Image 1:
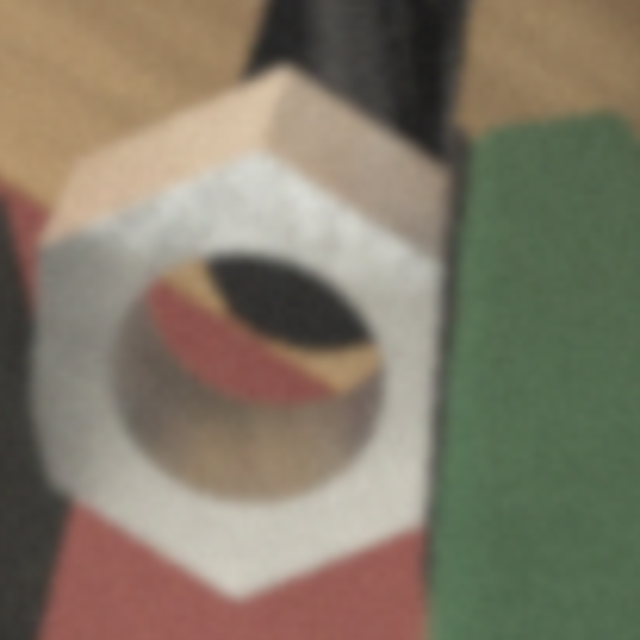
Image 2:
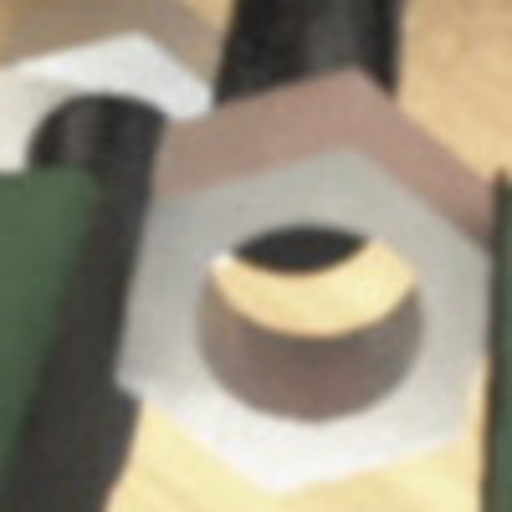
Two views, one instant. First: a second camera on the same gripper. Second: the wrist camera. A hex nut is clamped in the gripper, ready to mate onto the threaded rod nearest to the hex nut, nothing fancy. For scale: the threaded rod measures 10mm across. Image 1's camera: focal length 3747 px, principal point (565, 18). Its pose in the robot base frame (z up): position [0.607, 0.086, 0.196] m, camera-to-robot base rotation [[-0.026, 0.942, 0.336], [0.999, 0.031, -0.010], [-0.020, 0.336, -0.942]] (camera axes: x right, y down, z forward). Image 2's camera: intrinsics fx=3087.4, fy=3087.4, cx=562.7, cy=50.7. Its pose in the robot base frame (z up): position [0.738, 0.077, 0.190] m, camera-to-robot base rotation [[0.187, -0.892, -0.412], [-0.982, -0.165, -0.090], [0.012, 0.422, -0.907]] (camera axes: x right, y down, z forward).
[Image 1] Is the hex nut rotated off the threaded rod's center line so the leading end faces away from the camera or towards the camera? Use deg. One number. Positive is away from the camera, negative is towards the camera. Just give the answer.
-1
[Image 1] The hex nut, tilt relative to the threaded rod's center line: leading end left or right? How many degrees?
2 deg right
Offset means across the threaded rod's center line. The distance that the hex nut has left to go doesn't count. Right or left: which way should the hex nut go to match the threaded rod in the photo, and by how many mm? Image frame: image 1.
Right, 1 mm
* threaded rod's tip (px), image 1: (318, 249)
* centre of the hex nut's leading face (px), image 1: (276, 284)
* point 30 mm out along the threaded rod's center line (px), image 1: (243, 609)
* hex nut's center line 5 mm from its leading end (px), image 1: (259, 339)
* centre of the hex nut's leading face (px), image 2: (313, 237)
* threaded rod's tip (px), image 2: (291, 196)
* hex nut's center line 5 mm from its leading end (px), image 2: (311, 288)
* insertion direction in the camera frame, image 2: [-0.01, -0.42, 0.91]
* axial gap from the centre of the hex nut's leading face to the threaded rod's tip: 4 mm
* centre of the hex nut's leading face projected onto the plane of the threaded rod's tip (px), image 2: (318, 201)
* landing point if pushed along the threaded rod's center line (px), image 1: (284, 247)
